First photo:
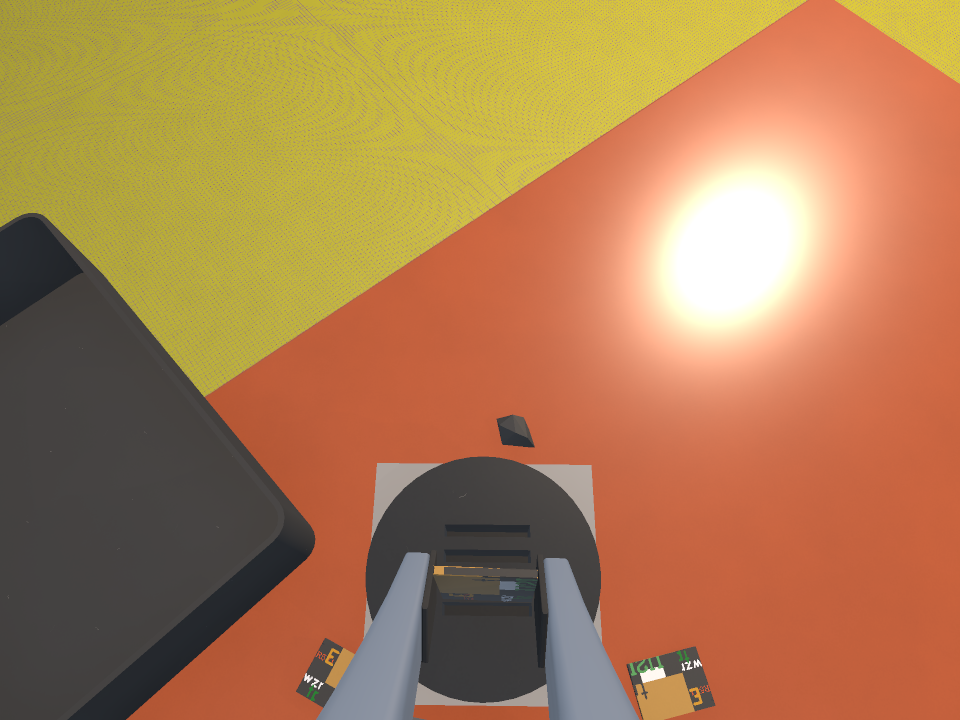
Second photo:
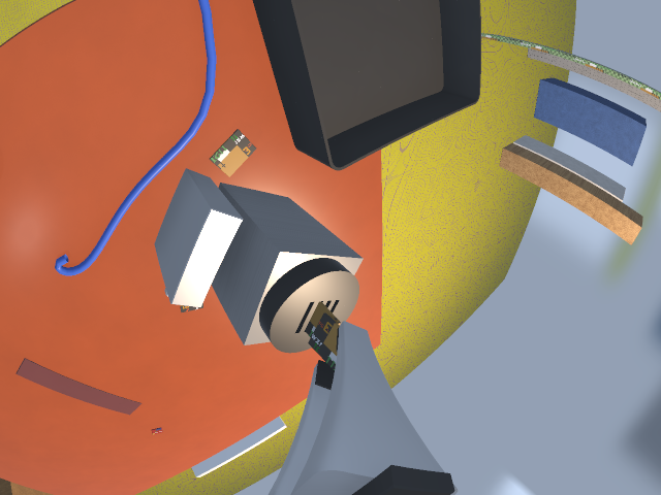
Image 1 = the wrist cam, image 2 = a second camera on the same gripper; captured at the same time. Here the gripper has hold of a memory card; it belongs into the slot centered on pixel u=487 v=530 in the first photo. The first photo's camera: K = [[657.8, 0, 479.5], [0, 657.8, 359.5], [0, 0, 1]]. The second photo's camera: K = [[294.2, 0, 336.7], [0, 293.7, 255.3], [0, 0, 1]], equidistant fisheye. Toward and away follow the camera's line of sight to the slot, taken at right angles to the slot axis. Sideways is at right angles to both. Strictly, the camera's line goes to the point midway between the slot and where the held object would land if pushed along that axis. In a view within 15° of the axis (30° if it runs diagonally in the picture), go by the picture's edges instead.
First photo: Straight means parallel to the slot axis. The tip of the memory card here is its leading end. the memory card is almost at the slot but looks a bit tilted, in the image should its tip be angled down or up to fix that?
its tip should be angled up.
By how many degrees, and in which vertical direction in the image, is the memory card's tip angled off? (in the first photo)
5° down
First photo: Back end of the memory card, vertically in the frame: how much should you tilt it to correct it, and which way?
5°, down
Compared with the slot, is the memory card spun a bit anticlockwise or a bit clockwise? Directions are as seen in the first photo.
clockwise
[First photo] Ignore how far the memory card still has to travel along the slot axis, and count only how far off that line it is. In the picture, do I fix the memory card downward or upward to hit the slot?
Fix it upward in the picture.
